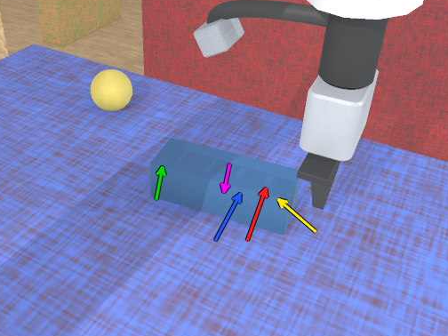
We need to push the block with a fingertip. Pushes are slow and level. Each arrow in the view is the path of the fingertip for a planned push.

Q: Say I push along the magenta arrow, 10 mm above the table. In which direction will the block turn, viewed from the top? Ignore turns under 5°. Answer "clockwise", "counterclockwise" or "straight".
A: straight
